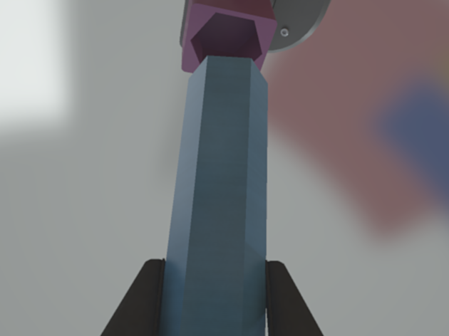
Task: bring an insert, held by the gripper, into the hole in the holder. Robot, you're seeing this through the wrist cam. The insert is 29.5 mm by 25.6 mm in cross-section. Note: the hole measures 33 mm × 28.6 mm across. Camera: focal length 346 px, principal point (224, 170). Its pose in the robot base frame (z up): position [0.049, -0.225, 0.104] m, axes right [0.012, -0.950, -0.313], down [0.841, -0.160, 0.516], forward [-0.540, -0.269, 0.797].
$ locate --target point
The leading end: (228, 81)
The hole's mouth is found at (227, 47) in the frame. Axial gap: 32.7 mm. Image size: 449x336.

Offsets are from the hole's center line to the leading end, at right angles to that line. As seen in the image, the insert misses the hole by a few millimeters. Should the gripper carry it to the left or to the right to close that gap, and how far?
To the right, 0.9 mm
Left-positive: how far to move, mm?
-0.9 mm
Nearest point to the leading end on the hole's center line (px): (231, 93)
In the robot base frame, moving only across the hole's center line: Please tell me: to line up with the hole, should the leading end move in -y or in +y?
-y
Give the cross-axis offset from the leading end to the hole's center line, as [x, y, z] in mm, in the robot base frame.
[0.6, -3.1, 4.8]
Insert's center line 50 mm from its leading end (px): (219, 210)
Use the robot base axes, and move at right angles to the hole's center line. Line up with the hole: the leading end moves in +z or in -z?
+z
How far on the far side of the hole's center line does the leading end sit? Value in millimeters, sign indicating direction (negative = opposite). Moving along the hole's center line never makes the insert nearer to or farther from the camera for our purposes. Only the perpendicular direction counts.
-5.7
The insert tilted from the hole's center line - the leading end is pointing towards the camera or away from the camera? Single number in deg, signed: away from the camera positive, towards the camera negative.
-15
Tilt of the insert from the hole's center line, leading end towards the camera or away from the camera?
Towards
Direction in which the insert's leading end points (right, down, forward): [0.06, -0.91, 0.40]
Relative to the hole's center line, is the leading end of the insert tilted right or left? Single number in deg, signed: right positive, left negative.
8
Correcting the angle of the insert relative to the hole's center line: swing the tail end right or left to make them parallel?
Right
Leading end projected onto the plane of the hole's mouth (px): (223, 35)
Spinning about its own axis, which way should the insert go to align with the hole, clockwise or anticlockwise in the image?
It should go clockwise.
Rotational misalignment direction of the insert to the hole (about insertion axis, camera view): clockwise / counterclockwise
counterclockwise
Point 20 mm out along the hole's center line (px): (229, 73)
